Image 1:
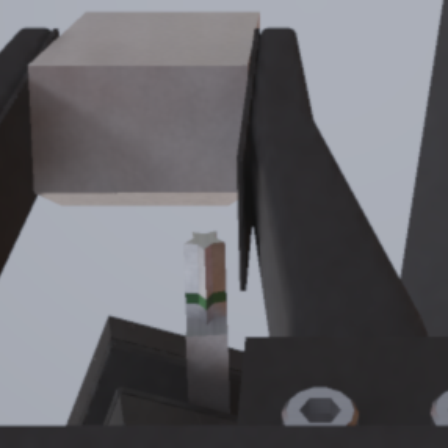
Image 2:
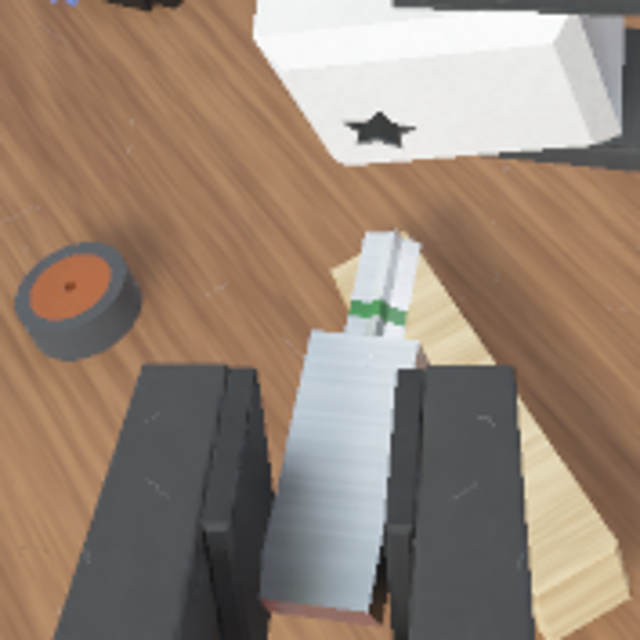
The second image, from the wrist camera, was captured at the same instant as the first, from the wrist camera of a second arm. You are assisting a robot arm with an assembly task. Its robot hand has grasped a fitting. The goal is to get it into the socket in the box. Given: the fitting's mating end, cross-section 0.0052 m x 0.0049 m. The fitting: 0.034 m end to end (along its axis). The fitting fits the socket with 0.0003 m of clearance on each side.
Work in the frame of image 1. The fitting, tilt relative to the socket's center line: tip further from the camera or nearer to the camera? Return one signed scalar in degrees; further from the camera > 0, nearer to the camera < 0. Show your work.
Tip at (204, 239)
20 mm back along its center line: (208, 378)
If it were straight, that would be at (206, 387)
The difference has a component of 8.6 px further from the camera
At about 4.02 px/mm, that's 8.6 / 4.02 = 2.1 mm
Its tail end leans asin(2.1 / 20) = 6° that way, so its tip points nearer to the camera
Answer: -6
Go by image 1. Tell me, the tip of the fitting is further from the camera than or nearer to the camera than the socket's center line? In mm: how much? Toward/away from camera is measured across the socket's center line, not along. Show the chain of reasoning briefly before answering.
Image 1: tip at (204, 239), socket at (192, 149)
Image 2: tip at (392, 240), socket at (379, 131)
Let g be the gap along the axis, d the offset away from image 1's camera, and s the offset to the right in image 1
s ≈ 1.2 mm
In image 1 it looks 11.1 mm out along the axis: 0.95 g - 0.31 d = 11.1
In image 2 it looks 2.1 mm across the axis (right is positive): -0.97 d + 0.25 s = 2.1
Solving: g = 11.1 mm, d = -1.9 mm
Answer: nearer, 1.9 mm
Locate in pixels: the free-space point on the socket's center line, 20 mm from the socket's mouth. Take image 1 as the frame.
(195, 300)
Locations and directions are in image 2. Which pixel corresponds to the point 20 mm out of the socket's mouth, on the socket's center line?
(360, 325)
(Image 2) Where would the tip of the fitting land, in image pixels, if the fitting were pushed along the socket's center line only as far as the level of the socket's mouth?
(401, 137)
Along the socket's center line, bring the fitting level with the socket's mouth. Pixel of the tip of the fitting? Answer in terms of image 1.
(202, 154)
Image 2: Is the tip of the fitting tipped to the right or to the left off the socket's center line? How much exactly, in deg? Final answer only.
right, 6 degrees
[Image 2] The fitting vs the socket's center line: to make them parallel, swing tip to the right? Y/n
no
